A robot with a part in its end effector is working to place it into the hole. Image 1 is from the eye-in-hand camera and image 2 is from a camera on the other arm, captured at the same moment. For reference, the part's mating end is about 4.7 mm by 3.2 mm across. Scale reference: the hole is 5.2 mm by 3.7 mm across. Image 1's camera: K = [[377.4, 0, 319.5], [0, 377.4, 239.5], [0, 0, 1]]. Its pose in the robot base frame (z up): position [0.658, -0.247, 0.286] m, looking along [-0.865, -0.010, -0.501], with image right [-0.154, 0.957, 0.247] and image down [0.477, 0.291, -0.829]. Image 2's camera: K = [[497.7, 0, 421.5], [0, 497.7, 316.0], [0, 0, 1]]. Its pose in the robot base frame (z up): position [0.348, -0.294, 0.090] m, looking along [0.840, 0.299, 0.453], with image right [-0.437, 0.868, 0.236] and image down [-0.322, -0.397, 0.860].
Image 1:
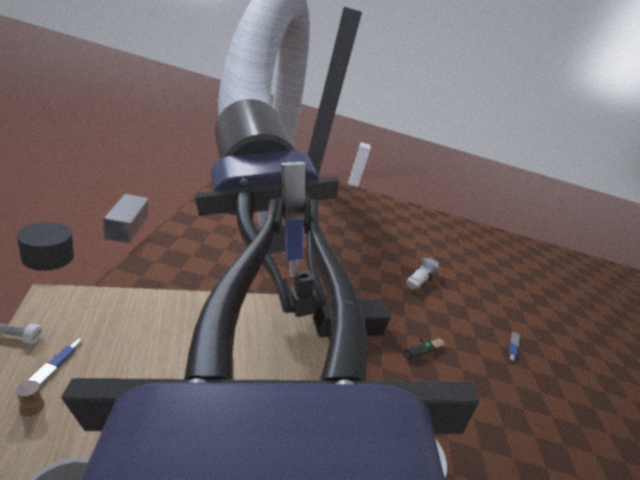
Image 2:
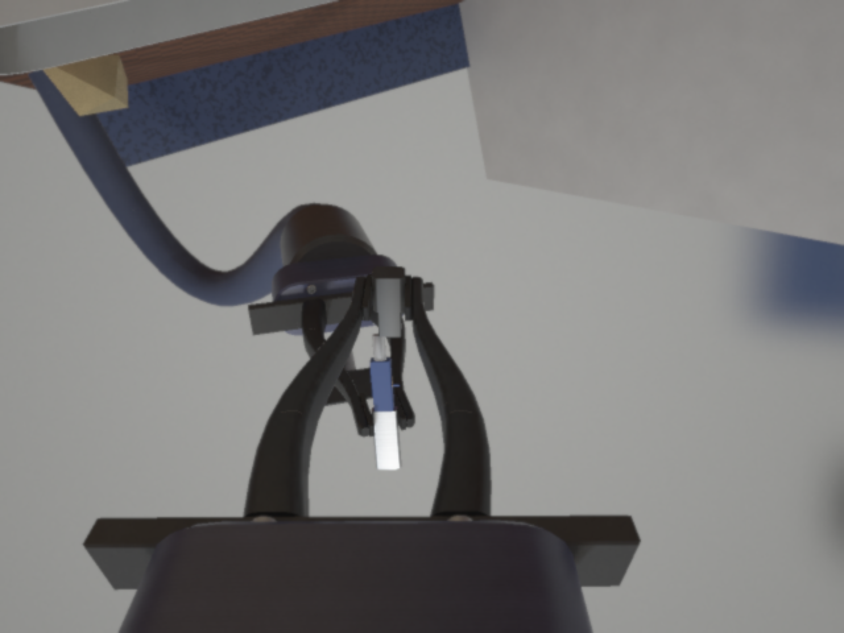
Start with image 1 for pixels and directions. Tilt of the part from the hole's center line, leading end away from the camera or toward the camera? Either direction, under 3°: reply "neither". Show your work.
Leading end at (294, 275)
50 mm back along its center line: (293, 177)
If it were straight, that would be at (292, 186)
The difference has a component of 11.6 px away from the camera
At about 1.12 px/mm, that's 11.6 / 1.12 = 10.4 mm
Its back end leans asin(10.4 / 50) = 12° that way, so its leading end points toward the camera
Answer: toward

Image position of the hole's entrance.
(303, 276)

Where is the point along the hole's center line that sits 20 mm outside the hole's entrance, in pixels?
(303, 244)

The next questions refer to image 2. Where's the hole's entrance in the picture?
(390, 331)

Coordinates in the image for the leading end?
(378, 334)

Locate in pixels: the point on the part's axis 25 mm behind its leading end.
(383, 396)

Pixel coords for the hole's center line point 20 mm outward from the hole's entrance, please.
(391, 375)

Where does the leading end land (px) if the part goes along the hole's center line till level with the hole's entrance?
(378, 333)

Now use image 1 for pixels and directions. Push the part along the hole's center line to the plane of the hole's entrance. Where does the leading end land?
(294, 276)
